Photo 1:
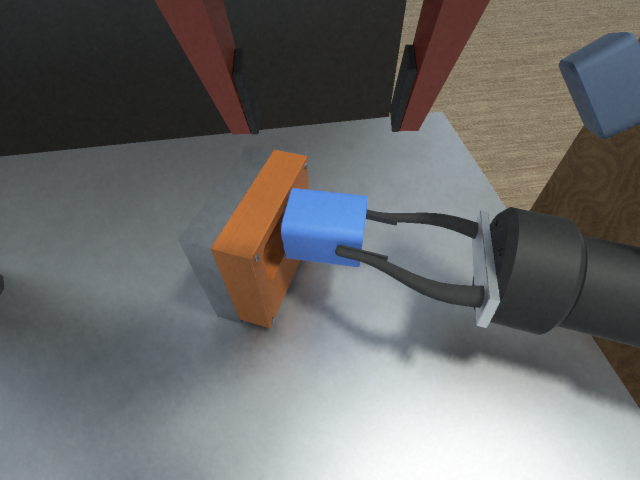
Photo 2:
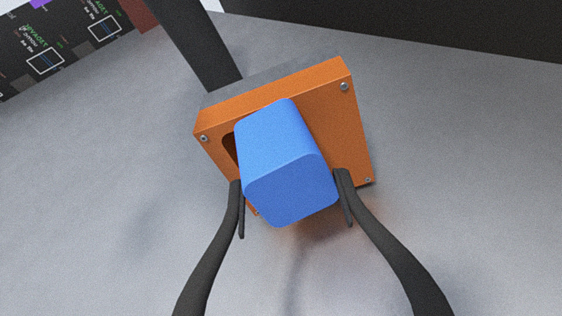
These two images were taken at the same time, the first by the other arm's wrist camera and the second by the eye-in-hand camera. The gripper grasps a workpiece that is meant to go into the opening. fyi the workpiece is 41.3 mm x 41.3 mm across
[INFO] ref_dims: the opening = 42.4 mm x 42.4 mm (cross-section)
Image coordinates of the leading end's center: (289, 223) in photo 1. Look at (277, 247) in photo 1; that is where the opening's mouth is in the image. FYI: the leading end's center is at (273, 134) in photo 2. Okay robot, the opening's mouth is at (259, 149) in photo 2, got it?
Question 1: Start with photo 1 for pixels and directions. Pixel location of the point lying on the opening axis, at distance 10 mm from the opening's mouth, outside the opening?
(289, 250)
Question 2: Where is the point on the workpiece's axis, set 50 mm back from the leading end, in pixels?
(356, 231)
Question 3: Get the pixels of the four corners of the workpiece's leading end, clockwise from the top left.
(292, 185), (296, 219), (285, 260), (280, 228)
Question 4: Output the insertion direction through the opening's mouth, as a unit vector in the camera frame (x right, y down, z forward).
[-0.95, -0.23, 0.20]
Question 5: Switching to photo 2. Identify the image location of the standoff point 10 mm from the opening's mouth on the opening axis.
(259, 159)
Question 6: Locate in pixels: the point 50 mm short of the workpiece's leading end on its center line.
(291, 187)
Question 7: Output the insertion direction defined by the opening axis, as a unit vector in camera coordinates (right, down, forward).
[-0.07, -0.66, 0.75]
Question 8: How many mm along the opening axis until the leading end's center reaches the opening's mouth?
4.5 mm
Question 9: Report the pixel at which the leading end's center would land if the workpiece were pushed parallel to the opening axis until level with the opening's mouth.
(273, 130)
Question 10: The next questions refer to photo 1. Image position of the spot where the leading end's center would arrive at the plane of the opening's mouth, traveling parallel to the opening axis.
(283, 222)
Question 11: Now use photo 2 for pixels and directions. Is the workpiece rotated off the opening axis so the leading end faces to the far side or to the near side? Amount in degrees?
far side, 2.9 degrees
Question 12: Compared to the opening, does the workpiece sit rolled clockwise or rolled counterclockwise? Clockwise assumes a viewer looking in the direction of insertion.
counterclockwise
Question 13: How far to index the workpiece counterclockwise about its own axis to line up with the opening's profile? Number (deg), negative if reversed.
-3.6
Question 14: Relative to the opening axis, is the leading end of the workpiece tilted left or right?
left
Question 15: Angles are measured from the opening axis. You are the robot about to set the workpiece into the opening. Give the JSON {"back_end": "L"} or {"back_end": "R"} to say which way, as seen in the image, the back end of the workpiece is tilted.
{"back_end": "R"}
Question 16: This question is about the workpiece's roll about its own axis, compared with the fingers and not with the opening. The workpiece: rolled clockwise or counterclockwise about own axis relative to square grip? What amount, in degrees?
counterclockwise, 19.9 degrees
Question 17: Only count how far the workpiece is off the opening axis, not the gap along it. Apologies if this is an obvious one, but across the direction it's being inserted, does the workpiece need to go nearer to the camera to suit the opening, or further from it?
further
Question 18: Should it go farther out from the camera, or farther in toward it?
Farther out from the camera, 16.1 mm.
